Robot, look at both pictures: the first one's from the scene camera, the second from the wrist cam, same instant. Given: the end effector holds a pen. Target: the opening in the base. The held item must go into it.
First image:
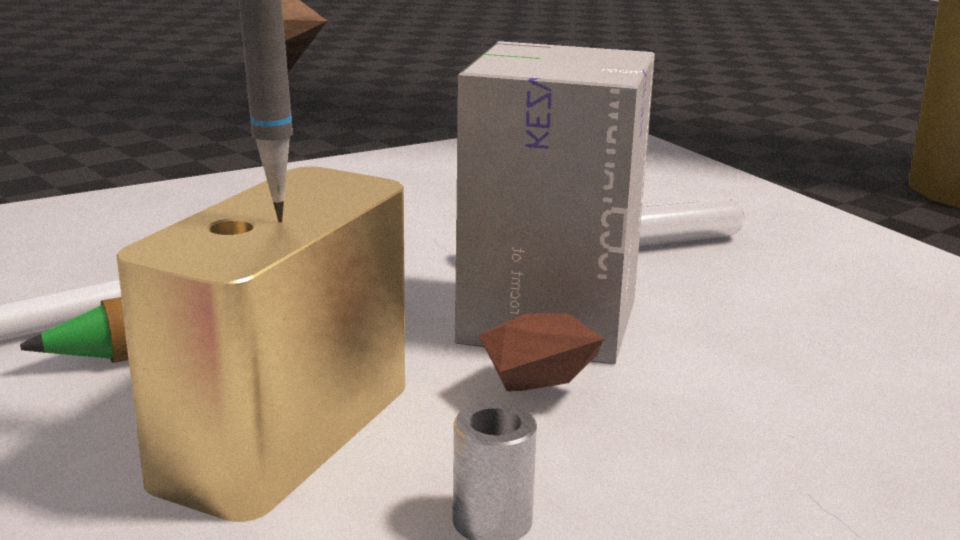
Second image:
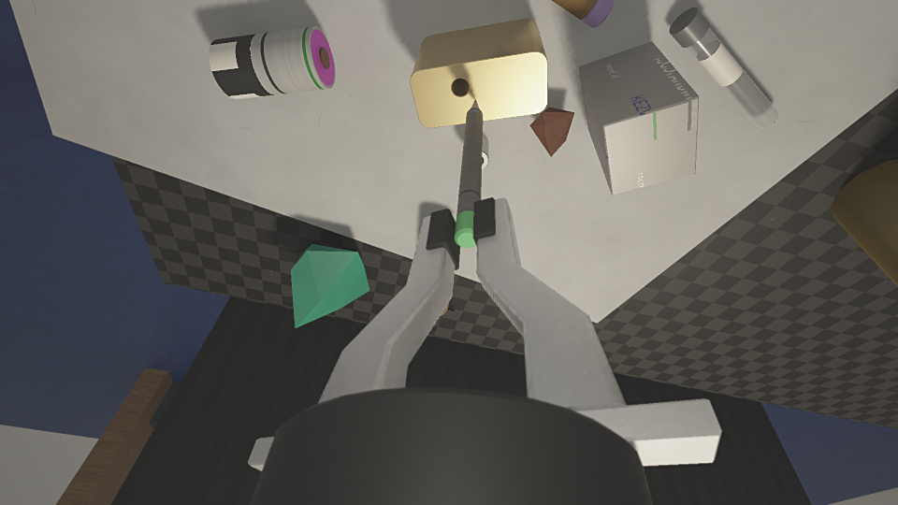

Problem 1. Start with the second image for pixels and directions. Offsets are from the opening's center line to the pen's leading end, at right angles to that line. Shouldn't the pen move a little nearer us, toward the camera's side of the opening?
Yes
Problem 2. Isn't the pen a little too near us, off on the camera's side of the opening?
No
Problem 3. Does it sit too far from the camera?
Yes.
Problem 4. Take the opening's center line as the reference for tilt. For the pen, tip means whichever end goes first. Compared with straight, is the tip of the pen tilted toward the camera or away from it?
The tip is tilted 2° away from the camera.
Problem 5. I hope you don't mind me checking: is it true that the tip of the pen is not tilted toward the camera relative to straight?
Yes
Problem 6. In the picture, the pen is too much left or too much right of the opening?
Too much right
